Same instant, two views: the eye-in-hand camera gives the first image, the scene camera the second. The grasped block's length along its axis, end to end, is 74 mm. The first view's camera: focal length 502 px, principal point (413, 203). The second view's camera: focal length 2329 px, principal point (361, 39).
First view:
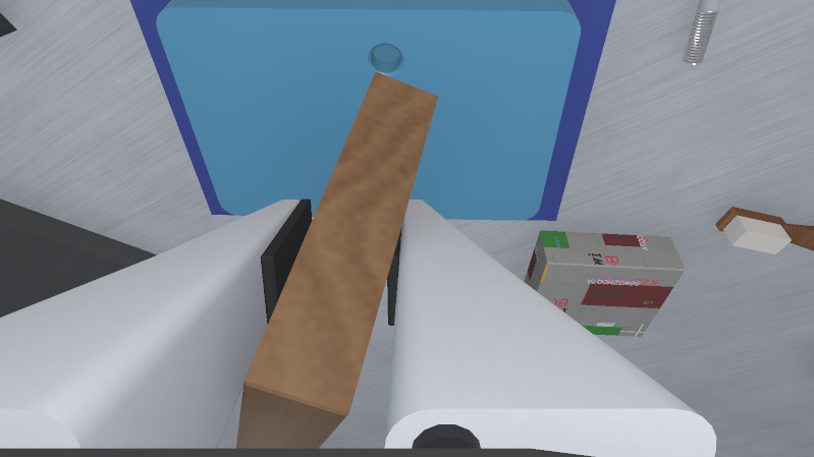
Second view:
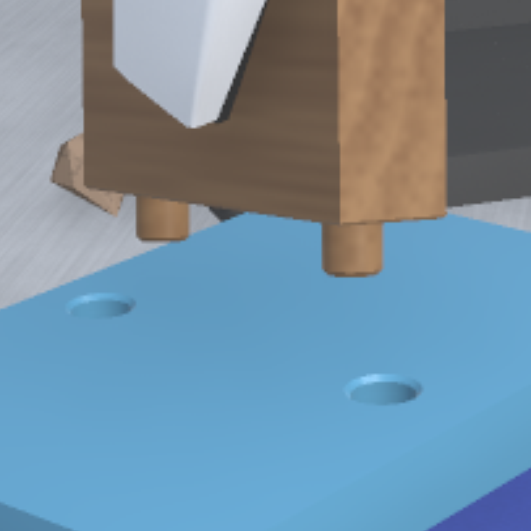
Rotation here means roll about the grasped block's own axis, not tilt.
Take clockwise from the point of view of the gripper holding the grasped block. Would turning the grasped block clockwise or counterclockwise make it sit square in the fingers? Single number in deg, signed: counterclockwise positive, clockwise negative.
+18
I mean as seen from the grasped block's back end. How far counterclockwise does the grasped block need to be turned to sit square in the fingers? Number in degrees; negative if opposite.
+18
